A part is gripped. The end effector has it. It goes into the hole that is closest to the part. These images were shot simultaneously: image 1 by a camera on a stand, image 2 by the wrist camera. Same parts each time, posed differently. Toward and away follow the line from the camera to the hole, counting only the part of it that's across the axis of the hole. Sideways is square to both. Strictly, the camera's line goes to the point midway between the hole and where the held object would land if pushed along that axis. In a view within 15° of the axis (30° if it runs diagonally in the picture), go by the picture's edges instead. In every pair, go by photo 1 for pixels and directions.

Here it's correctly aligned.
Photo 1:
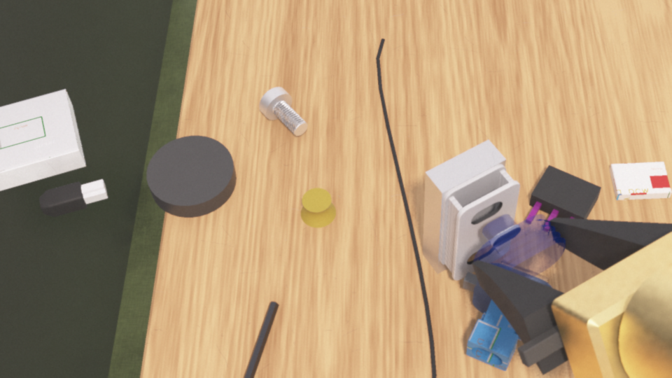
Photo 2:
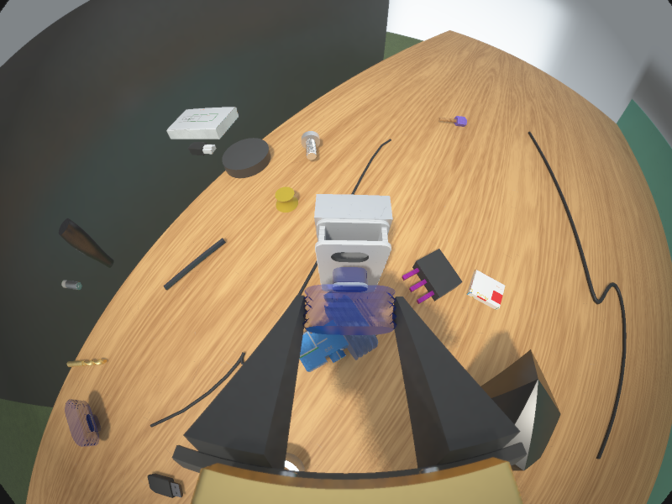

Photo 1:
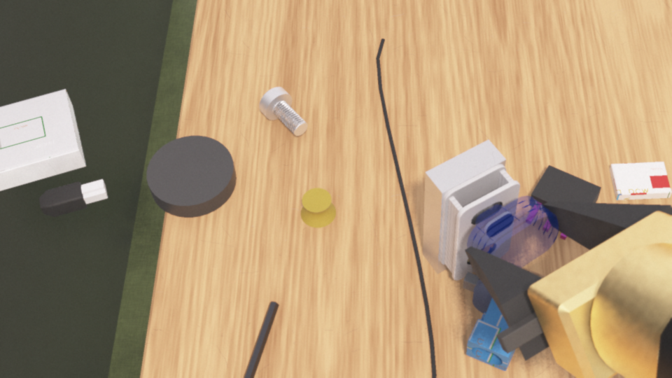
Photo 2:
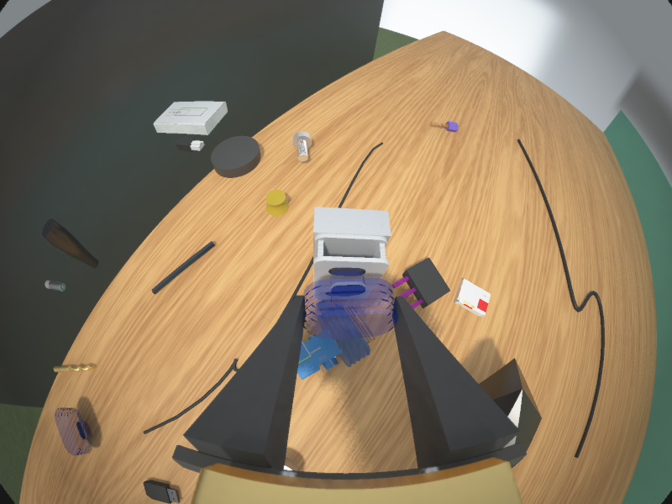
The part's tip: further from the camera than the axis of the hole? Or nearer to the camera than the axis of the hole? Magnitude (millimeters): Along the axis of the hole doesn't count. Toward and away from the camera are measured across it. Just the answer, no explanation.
further, 0.3 mm
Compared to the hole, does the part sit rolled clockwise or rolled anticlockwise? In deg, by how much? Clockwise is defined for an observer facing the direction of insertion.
anticlockwise, 5°
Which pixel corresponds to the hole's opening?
(486, 213)
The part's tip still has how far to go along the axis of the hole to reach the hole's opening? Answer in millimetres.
1.8 mm
